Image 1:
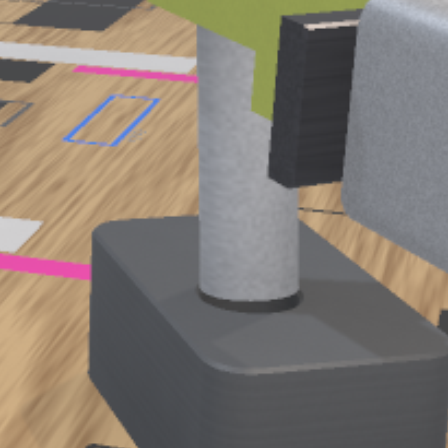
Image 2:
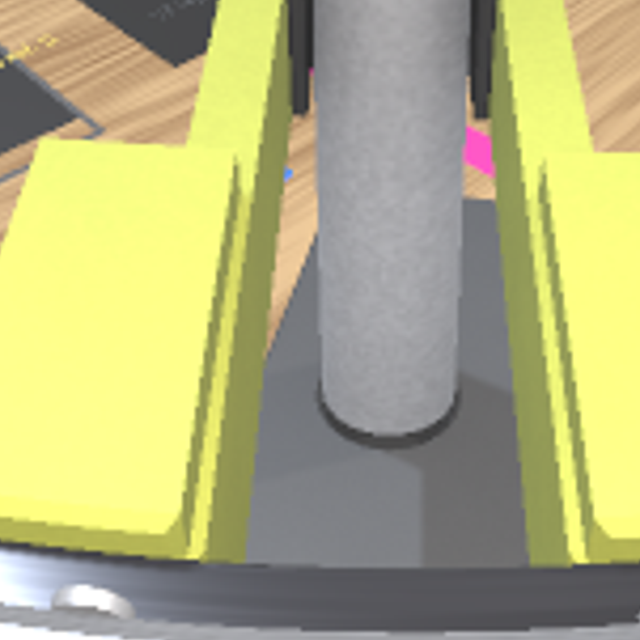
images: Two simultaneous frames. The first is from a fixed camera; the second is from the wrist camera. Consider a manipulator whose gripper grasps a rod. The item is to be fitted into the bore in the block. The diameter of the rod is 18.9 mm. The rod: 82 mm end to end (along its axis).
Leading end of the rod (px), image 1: (249, 287)
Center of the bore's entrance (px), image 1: (249, 293)
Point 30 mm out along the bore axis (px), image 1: (257, 144)
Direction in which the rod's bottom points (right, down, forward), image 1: [0.03, 0.99, 0.16]
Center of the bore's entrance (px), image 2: (388, 395)
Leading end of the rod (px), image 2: (388, 389)
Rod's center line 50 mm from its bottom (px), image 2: (390, 95)
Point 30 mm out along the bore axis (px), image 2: (389, 248)
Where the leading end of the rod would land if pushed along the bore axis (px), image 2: (388, 394)
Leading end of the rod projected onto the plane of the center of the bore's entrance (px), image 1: (249, 293)
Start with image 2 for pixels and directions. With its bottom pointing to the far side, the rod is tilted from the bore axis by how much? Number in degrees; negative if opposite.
-6
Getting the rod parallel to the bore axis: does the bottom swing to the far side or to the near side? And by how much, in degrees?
Far side, 6 deg
